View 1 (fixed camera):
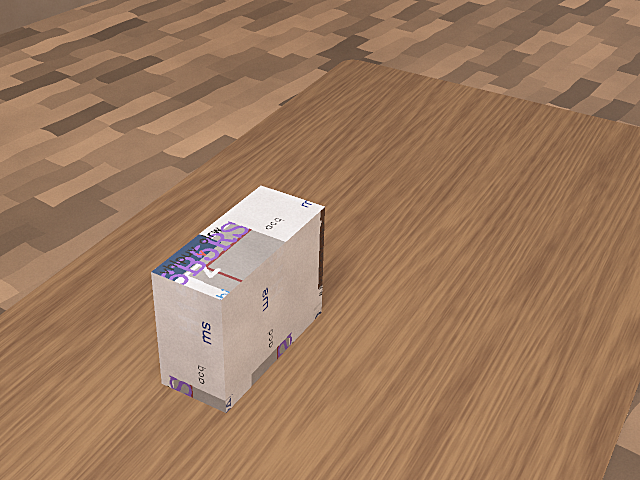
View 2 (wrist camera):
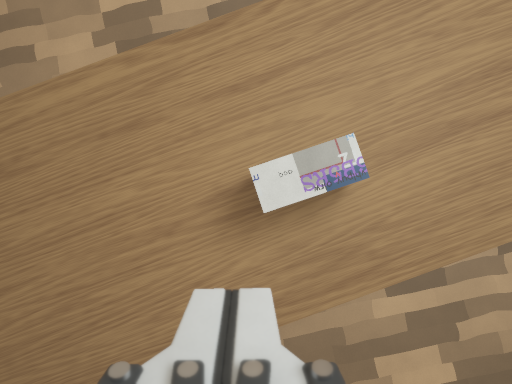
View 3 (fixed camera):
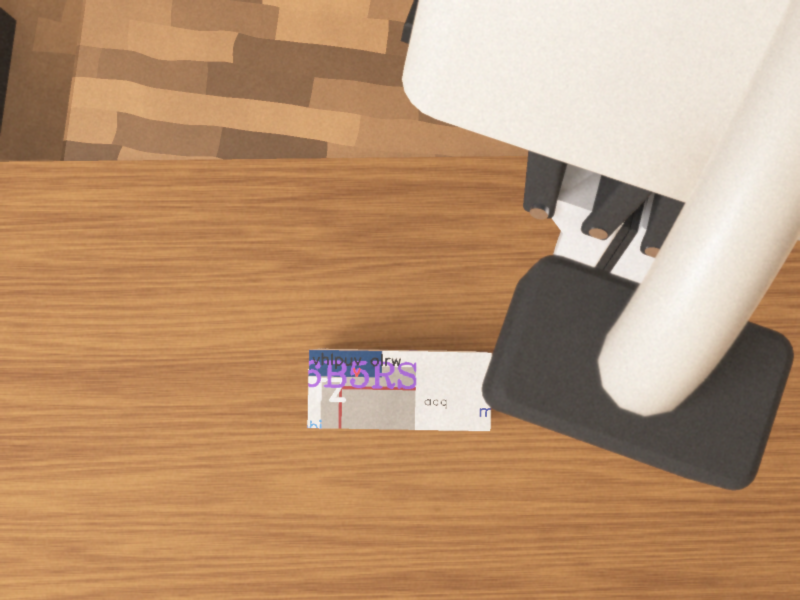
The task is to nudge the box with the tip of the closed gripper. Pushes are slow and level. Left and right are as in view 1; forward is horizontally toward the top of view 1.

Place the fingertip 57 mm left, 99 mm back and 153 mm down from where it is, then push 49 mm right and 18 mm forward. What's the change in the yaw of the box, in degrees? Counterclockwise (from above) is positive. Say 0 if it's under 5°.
21
